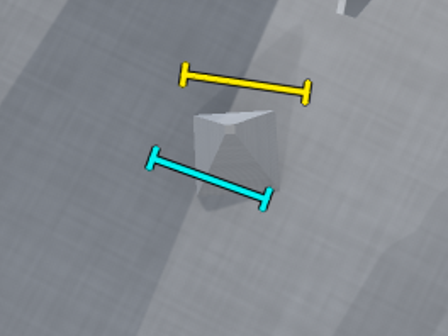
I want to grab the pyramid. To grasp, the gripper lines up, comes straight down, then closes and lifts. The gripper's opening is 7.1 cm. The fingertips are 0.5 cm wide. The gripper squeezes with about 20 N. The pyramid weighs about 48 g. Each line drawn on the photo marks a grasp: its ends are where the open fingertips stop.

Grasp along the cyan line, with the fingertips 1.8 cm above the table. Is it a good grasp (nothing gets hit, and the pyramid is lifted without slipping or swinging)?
No.
